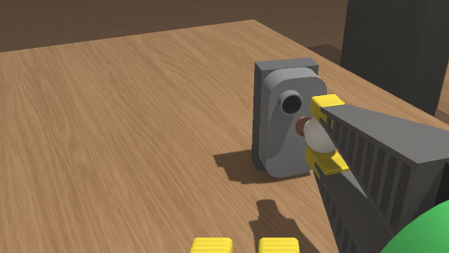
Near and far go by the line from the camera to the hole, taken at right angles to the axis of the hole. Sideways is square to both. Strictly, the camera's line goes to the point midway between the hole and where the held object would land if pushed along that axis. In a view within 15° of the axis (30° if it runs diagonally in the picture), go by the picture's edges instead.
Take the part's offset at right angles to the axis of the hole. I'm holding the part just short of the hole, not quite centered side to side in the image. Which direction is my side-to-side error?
Leftward.
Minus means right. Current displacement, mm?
2.5 mm
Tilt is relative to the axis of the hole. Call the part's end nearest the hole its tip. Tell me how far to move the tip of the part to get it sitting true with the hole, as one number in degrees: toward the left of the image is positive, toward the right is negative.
-13.6°
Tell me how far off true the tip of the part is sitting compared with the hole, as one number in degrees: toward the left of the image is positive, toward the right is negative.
13.6°
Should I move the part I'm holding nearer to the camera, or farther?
I should move it nearer.
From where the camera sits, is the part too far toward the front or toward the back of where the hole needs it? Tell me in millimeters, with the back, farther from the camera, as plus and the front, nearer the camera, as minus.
+3.1 mm
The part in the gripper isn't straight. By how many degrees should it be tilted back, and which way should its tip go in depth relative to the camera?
15.6°, tip toward the camera
